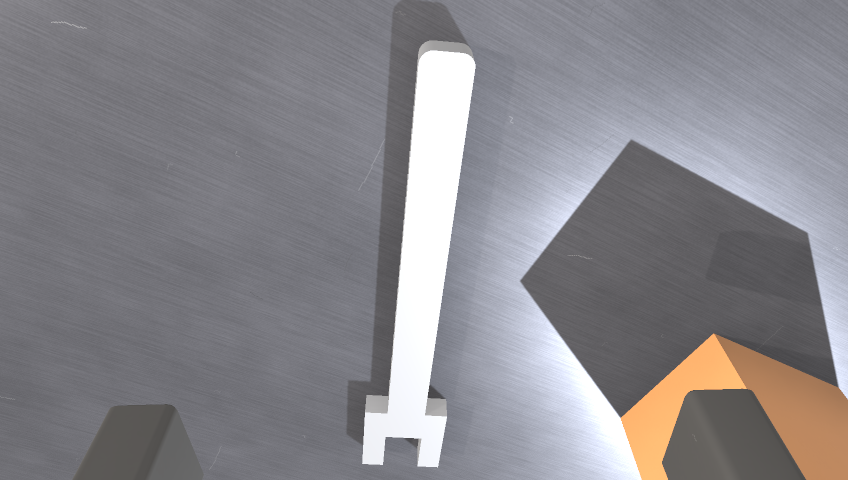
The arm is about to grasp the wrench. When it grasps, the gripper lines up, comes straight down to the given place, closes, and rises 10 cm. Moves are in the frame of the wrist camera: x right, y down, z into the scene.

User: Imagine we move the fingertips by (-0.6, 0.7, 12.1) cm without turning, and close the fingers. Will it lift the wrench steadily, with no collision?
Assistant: No

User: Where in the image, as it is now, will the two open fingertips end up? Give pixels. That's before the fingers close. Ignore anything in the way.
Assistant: (301, 350) and (523, 344)

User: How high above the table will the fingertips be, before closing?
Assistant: 1.9 cm
